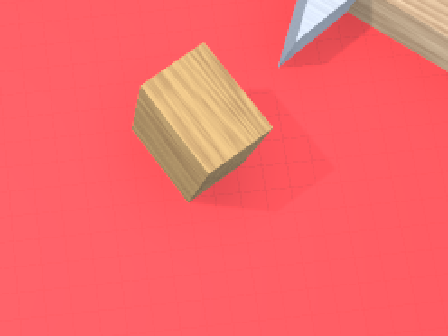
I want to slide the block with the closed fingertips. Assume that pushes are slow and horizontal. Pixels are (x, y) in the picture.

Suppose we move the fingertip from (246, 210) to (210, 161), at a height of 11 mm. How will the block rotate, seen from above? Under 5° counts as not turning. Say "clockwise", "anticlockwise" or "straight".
straight
